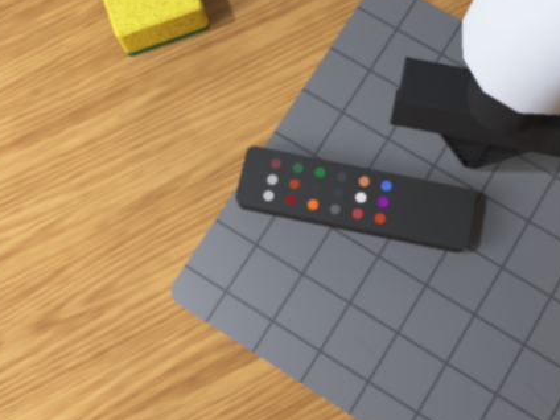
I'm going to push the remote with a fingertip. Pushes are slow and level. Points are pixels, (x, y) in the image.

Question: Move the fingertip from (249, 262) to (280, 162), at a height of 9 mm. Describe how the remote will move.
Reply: It slides, and turns clockwise by about 25° (seen from above).

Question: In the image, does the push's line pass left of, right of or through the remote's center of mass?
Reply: Left of it

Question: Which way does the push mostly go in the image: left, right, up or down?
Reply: up
